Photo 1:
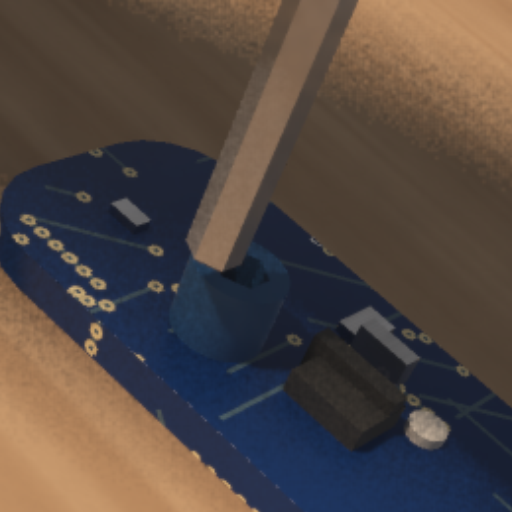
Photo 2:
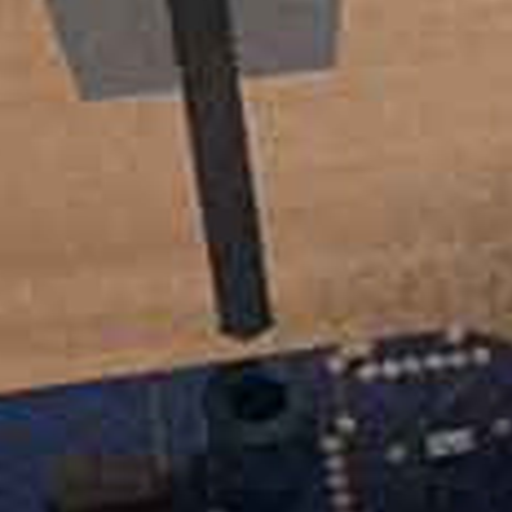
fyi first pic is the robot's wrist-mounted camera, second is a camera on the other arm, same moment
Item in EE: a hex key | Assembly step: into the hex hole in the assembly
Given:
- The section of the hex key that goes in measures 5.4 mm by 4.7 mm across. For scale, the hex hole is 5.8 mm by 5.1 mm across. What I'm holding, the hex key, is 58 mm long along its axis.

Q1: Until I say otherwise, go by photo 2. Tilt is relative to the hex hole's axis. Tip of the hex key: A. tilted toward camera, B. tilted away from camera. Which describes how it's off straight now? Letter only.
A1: B

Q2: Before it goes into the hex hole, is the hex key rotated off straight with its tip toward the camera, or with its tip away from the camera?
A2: It's rotated with its tip away from the camera.

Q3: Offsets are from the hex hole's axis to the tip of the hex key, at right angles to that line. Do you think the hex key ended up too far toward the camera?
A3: No

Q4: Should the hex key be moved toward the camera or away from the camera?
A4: toward the camera
